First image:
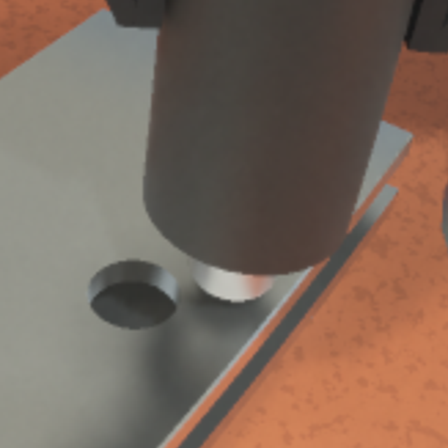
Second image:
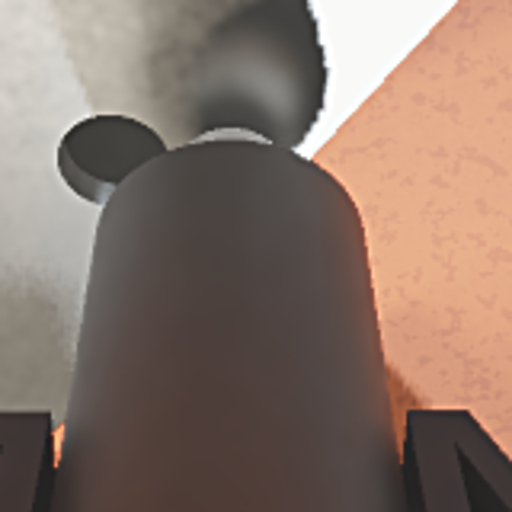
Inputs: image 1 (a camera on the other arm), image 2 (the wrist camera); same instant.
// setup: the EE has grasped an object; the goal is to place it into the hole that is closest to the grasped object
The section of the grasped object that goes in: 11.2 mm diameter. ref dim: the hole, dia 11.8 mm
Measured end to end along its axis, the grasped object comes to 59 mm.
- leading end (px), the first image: [232, 268]
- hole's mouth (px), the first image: [133, 293]
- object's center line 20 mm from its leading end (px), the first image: [258, 143]
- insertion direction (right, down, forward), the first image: [0.07, 0.70, 0.71]
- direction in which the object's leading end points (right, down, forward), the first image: [0.02, 0.70, 0.72]
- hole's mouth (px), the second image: [113, 162]
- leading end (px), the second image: [230, 172]
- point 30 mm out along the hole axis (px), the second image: [60, 385]
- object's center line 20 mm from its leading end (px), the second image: [230, 315]
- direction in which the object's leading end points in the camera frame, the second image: [-0.02, -0.47, 0.88]
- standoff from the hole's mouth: 3.2 mm
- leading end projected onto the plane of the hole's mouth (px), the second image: [232, 153]
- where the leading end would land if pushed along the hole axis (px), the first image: [229, 286]
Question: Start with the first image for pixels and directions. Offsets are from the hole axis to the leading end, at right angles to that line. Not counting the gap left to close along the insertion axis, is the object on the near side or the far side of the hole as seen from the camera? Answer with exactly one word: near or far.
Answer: far
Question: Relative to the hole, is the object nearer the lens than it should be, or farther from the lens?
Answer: Farther
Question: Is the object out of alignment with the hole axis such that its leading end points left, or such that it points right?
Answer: left
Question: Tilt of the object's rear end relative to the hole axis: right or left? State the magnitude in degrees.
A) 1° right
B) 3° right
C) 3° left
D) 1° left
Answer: B
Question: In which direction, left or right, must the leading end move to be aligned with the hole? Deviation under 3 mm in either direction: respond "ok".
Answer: left
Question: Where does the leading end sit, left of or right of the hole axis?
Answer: right
